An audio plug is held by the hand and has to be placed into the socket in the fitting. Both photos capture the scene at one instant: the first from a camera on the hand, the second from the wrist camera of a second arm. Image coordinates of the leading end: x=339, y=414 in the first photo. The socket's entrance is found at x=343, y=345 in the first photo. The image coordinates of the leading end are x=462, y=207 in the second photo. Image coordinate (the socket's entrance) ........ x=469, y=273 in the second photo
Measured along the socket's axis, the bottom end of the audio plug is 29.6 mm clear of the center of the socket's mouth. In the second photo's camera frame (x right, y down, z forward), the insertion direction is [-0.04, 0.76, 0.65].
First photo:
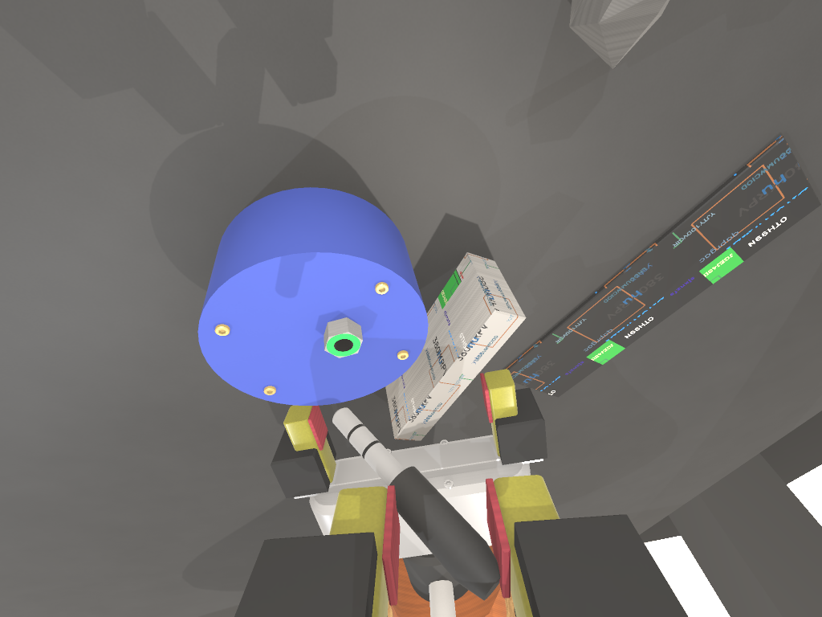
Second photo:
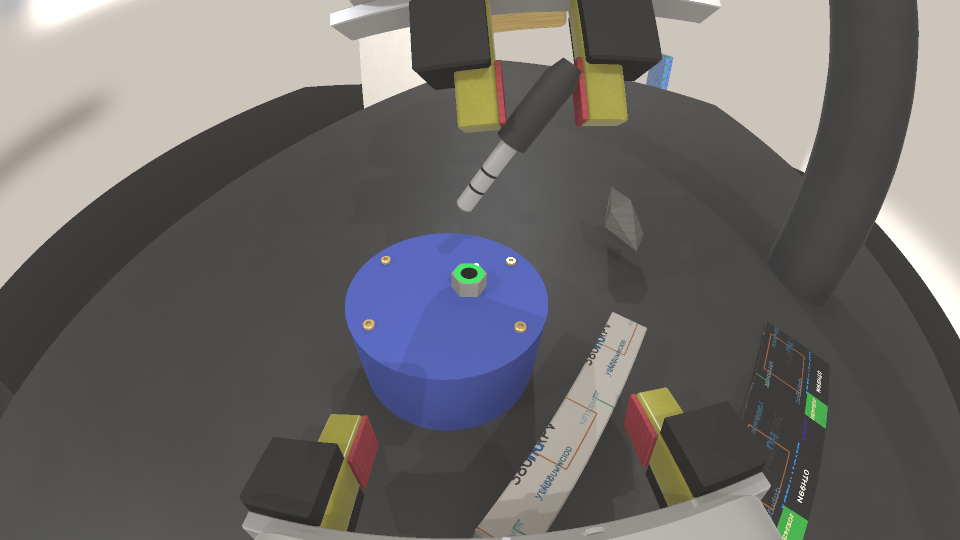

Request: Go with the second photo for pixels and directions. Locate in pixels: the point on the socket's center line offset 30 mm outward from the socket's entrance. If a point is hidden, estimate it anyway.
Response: x=470, y=209

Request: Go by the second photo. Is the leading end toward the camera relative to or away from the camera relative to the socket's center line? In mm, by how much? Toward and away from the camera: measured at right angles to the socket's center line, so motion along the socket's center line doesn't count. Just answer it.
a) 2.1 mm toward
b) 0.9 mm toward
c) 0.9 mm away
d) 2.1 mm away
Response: d

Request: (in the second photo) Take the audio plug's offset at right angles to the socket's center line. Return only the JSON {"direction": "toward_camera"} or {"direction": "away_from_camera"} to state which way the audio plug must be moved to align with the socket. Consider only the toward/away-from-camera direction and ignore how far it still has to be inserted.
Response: {"direction": "toward_camera"}

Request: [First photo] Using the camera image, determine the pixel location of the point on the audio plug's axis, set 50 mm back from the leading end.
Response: x=454, y=542

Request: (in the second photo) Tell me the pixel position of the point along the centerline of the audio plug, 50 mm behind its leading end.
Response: x=548, y=94

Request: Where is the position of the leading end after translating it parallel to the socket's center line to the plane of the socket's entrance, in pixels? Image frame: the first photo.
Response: x=334, y=343

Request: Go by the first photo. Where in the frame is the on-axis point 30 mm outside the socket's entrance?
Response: x=350, y=416

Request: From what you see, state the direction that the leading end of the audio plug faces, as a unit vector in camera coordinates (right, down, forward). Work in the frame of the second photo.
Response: [-0.55, 0.63, 0.55]

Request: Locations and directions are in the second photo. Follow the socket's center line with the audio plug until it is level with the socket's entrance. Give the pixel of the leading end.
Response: x=462, y=269

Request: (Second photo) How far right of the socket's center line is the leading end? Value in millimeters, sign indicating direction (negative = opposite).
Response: -2.8

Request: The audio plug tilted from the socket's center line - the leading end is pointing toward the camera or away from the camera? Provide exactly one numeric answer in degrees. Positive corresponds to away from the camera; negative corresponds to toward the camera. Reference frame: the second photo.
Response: 1

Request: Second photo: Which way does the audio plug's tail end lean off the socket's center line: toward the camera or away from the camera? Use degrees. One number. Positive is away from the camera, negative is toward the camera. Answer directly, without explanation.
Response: -1

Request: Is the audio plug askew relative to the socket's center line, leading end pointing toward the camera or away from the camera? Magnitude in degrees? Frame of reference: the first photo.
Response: away, 7°

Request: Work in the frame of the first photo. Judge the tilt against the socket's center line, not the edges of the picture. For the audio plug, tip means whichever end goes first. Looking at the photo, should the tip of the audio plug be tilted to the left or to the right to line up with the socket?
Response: To the right.

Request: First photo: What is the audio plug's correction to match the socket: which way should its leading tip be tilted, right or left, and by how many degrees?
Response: Right, 30 degrees
